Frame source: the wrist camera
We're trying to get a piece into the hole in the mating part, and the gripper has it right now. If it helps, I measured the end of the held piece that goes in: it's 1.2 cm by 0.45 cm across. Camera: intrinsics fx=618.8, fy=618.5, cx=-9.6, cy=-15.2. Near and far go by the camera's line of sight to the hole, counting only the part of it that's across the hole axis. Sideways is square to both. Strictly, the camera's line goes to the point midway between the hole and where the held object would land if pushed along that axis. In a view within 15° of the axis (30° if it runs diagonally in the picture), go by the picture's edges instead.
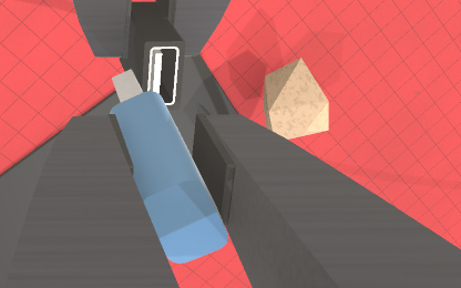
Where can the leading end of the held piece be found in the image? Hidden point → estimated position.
(132, 95)

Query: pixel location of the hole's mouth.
(162, 76)

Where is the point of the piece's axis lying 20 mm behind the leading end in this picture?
(156, 152)

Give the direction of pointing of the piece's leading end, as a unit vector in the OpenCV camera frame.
[0.01, -0.34, 0.94]

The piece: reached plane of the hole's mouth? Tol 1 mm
yes

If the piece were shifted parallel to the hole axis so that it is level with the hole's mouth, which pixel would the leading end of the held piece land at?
(132, 94)

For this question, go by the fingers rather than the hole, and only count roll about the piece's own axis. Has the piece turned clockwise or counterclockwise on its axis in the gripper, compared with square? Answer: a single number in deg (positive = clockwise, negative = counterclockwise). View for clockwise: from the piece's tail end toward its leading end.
-27

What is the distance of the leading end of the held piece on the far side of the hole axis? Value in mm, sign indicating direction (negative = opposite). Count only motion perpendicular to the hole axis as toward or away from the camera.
0.9

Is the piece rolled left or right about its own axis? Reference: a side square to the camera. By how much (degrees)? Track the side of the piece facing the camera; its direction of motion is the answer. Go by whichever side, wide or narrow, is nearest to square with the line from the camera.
5° left

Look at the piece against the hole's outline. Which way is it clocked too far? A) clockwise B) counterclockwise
B

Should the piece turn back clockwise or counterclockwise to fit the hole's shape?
clockwise

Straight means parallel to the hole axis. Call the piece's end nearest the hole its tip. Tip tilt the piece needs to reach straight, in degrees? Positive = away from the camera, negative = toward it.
+2°
